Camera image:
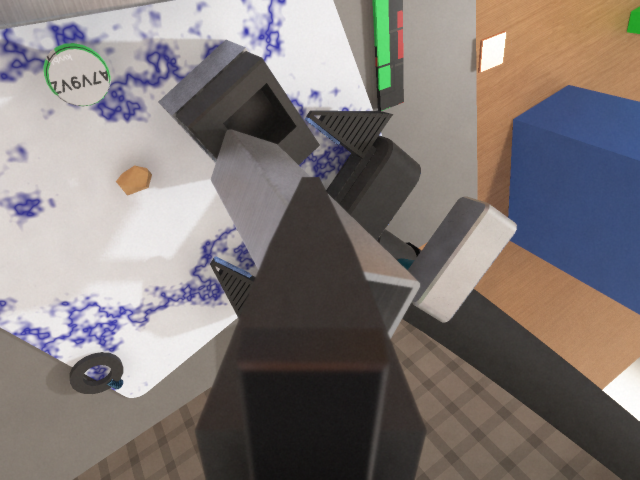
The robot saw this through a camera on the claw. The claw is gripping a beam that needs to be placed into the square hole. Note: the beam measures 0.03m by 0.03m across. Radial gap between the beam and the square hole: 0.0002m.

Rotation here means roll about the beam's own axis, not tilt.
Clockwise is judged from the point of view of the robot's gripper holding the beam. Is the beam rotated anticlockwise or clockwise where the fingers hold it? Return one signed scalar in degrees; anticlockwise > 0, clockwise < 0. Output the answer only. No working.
-24
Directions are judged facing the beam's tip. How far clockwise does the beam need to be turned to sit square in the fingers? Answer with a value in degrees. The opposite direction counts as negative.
24
